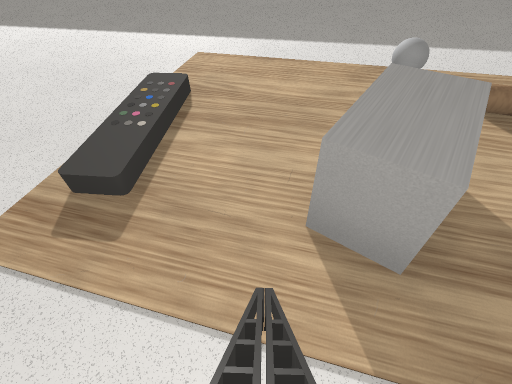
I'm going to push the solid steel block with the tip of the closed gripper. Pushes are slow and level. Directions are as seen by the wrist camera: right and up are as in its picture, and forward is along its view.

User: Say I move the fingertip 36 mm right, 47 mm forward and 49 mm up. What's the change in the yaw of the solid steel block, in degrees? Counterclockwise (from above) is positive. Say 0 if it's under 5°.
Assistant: -8
